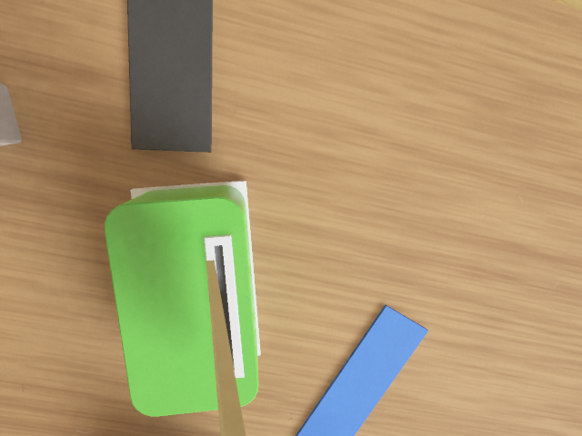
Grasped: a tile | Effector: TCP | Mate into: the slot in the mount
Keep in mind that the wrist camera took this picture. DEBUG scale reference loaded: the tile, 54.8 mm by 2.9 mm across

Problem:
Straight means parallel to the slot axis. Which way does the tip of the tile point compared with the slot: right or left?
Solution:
Left
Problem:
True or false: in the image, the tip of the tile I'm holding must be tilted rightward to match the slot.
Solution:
True
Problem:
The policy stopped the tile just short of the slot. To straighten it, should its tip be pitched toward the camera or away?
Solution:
Its tip should be pitched toward the camera.
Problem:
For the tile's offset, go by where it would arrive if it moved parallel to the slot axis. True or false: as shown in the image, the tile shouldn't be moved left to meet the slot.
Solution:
True
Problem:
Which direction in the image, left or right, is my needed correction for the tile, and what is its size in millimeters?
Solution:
Right, 2 mm
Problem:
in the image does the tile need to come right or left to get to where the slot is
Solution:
right
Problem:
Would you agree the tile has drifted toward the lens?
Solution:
No
